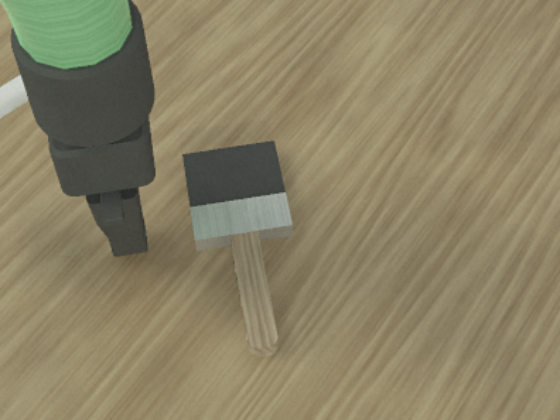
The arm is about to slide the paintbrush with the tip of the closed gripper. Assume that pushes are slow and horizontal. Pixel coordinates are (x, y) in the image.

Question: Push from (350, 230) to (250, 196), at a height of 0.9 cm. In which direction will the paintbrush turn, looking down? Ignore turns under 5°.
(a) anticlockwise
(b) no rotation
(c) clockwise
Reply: a
